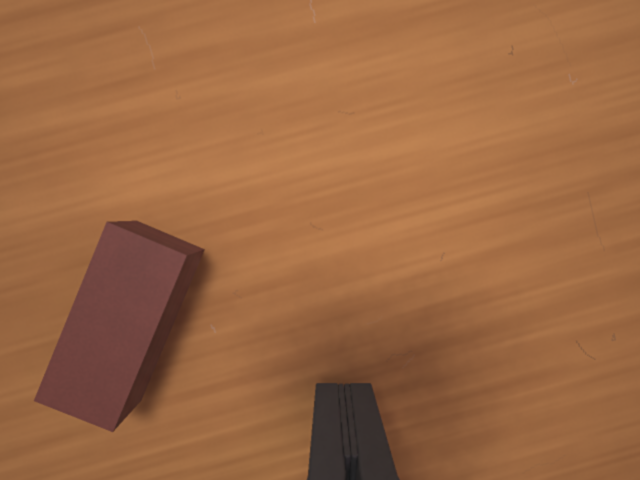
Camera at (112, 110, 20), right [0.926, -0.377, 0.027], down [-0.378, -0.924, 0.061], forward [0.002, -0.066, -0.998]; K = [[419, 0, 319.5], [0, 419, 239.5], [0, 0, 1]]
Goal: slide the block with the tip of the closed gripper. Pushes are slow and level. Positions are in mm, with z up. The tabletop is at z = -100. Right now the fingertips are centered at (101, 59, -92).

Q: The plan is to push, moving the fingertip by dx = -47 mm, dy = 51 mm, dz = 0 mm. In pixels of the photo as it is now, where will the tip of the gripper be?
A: (109, 297)

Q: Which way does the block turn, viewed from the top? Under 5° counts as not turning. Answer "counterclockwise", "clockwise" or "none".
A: counterclockwise

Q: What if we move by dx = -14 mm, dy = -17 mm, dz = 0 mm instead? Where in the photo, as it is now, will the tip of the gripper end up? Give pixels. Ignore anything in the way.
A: (318, 475)
